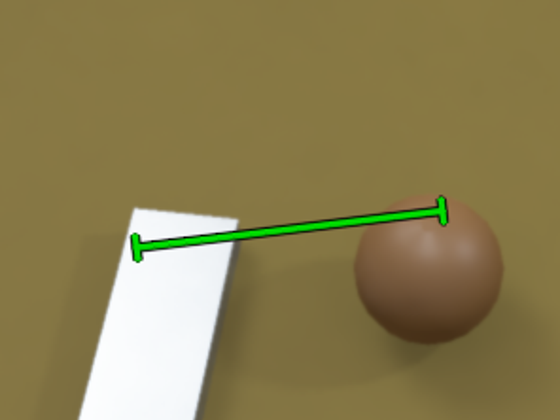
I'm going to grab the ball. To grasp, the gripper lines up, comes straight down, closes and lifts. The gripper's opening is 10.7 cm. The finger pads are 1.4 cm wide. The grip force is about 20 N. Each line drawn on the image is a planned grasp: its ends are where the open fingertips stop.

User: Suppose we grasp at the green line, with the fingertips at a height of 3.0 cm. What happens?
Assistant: A finger hits the ball on the way in.
